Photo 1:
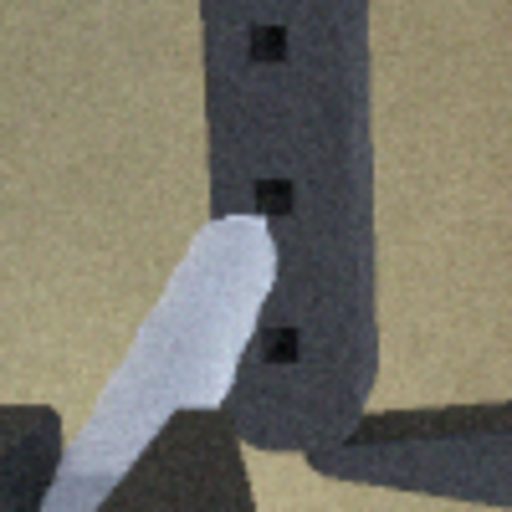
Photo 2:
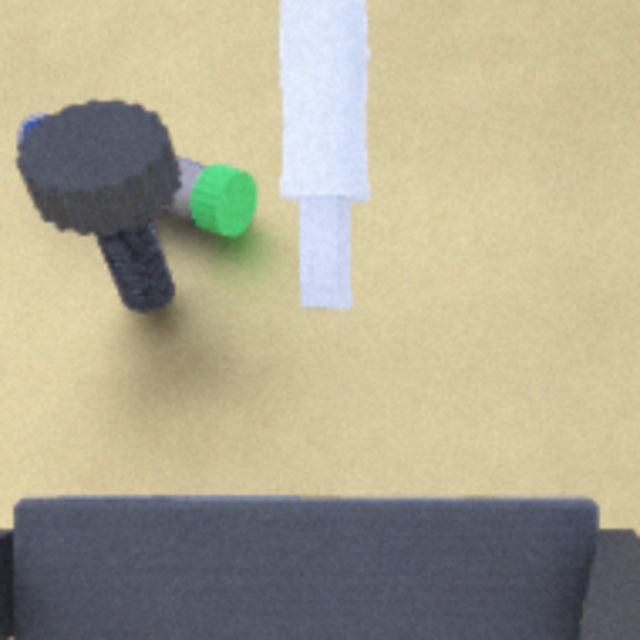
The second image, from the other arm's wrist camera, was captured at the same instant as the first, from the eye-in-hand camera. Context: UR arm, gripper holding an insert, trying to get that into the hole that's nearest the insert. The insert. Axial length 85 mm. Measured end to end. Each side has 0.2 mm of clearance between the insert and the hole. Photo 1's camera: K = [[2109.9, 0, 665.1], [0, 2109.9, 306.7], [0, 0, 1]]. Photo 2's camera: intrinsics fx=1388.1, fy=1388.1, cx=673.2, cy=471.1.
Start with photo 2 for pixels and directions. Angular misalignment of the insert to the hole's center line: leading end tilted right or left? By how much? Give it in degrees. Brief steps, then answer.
Leading end at [326, 307]
30 mm back along its center line: [324, 31]
If it were straight, that would be at [326, 37]
The difference has a component of 2.4 px left
At about 9.38 px/mm, that's 2.4 / 9.38 = 0.3 mm
Its rear end leans asin(0.3 / 30) = 1° that way, so its leading end points right
So: right, 1°

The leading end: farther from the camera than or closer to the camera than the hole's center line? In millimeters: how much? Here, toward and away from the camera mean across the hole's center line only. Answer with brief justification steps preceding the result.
Photo 2: leading end at [326, 307], hole at [318, 497]
Photo 1: leading end at [246, 234], hole at [274, 198]
Let g be the gap along the axis, d the offset away from photo 2's camera, and s the offset to the right in photo 2
s ≈ 0.8 mm
In photo 2 it looks 21.1 mm out along the axis: 1.0 g + 0.03 d = 21.1
In photo 1 it looks 4.9 mm out along the axis: 0.3 g + 0.77 d - 0.57 s = 4.9
Solving: g = 21.1 mm, d = -1.3 mm
So: closer, 1.3 mm

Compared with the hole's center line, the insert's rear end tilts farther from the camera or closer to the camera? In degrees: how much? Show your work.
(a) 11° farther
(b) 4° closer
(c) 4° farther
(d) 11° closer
Leading end at [326, 307]
30 mm back along its center line: [324, 31]
If it were straight, that would be at [326, 37]
The difference has a component of 6.3 px closer to the camera
At about 2.7 px/mm, that's 6.3 / 2.7 = 2.3 mm
Its rear end leans asin(2.3 / 30) = 4° that way, so its leading end points farther from the camera
So: b

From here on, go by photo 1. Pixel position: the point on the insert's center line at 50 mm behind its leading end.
[175, 376]

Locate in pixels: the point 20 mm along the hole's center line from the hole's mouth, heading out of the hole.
[240, 241]

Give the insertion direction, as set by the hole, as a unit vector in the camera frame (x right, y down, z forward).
[0.01, -0.29, 0.96]

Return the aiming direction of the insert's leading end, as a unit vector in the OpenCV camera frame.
[-0.07, -0.27, 0.96]

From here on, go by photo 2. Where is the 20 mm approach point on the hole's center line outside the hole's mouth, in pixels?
[319, 319]

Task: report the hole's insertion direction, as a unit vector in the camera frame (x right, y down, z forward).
[0.00, 1.00, 0.01]

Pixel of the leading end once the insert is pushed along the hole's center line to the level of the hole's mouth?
[326, 497]

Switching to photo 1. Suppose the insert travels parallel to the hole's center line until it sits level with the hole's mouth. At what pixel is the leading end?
[282, 189]

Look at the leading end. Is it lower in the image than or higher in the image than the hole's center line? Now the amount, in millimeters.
higher, 1.1 mm

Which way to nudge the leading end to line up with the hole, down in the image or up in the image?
down
